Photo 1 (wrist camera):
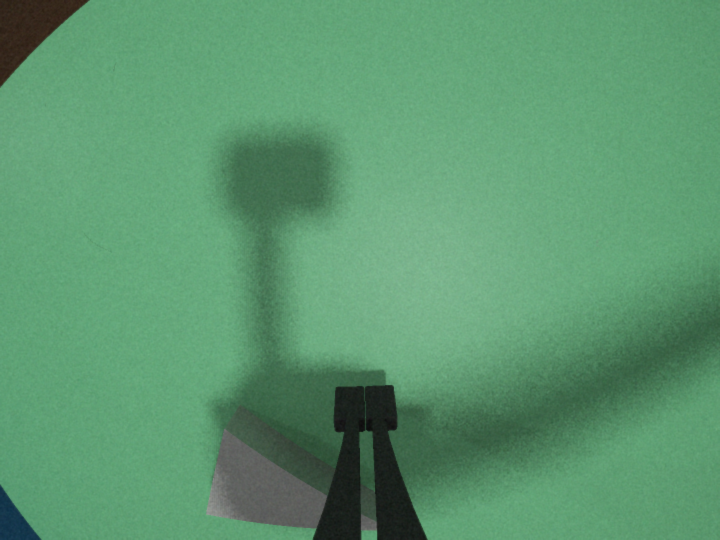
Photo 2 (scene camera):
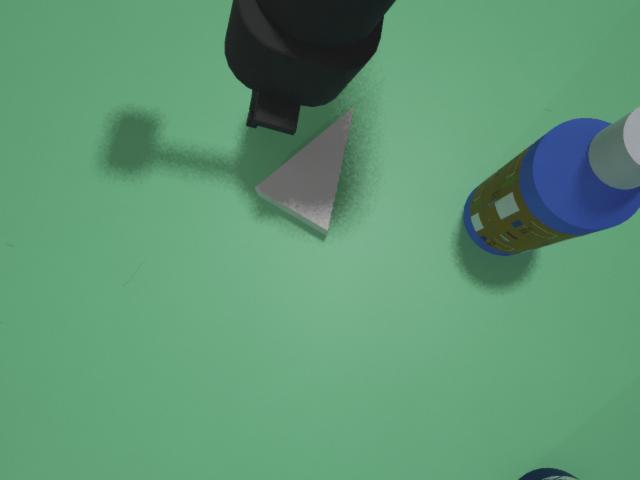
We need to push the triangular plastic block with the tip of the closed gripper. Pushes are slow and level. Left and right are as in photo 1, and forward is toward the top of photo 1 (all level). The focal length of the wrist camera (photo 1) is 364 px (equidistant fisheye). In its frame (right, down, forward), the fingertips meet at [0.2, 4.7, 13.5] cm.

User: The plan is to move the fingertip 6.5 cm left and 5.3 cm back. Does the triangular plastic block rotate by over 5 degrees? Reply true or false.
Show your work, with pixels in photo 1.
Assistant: The push goes from [364, 392] to [224, 484].
In photo 1, it goes mostly left.
The center of mass is at [278, 483].
The push's line passes above the center of mass.
Pushing left, above the center of mass, turns it counterclockwise.
Answer: true

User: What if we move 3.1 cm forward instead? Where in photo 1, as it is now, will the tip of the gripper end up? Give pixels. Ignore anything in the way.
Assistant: [365, 313]

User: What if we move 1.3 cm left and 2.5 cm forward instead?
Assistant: [328, 331]
